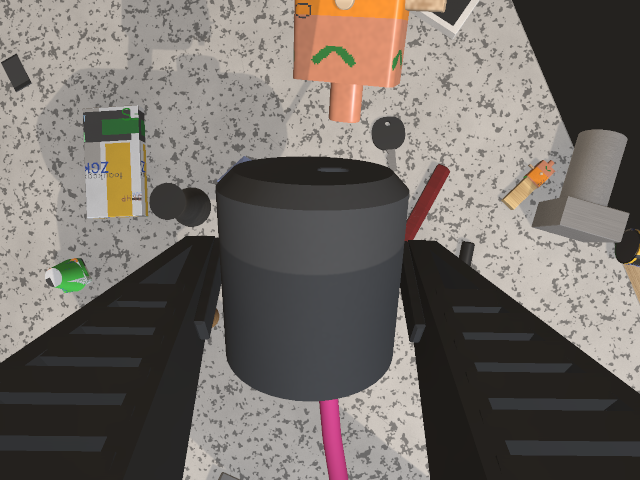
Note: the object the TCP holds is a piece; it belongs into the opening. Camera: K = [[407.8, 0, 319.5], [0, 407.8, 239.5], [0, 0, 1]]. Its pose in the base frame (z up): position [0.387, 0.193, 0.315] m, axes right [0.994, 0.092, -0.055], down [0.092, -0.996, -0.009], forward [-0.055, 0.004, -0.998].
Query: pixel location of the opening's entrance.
[333, 169]

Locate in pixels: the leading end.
[344, 120]

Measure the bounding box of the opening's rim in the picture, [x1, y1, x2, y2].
[317, 167, 350, 172]

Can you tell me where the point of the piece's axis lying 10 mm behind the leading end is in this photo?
[350, 34]

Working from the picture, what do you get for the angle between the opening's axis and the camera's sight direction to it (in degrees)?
80°

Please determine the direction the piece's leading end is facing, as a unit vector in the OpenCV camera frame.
[-0.05, 0.89, 0.46]

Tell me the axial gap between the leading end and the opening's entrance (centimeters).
0.66 cm

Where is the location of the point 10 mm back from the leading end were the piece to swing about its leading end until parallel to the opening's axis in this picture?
[347, 35]

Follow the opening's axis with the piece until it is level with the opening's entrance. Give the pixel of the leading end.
[341, 170]

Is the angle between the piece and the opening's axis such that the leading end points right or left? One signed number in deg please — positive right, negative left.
-2

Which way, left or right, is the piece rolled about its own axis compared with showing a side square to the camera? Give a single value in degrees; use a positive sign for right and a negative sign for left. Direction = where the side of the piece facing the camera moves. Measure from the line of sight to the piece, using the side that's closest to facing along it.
-15

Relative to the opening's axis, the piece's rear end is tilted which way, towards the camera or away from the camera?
towards

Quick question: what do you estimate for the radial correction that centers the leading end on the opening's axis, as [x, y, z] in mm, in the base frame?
[-1.1, 0.2, -0.6]

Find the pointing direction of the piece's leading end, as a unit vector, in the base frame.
[0.01, -0.89, -0.46]

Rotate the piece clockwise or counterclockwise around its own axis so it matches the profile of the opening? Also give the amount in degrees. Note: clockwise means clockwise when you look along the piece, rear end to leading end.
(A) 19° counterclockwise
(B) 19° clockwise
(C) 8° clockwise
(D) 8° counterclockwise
A

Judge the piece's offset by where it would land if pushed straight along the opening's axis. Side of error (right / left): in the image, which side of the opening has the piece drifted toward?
Right

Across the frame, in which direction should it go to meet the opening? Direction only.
left
